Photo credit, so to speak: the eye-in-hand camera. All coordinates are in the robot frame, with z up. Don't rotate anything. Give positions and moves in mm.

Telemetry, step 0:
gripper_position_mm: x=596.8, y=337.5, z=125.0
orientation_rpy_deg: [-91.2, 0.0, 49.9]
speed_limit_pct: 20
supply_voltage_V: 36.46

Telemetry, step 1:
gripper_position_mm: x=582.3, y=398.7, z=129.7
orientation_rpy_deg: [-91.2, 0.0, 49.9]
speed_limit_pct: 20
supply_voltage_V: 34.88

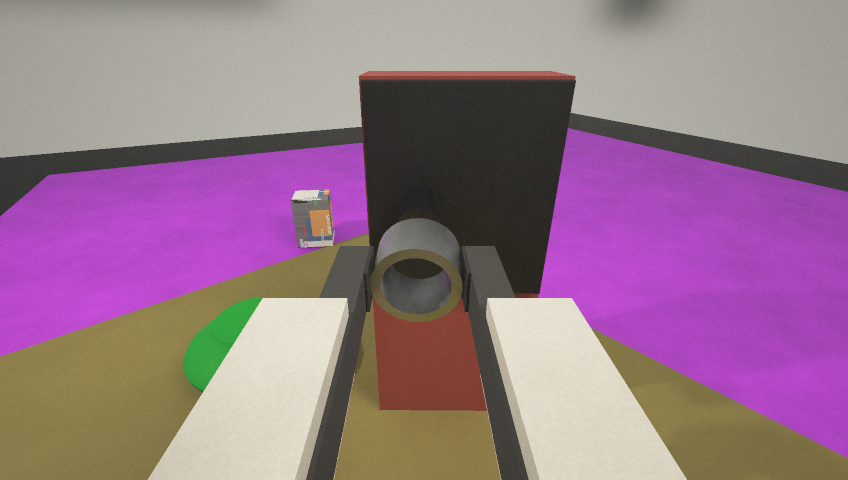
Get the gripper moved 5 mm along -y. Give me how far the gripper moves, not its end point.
x=0.0, y=-5.0, z=0.0
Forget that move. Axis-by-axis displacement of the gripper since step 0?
x=-14.5, y=61.2, z=4.7
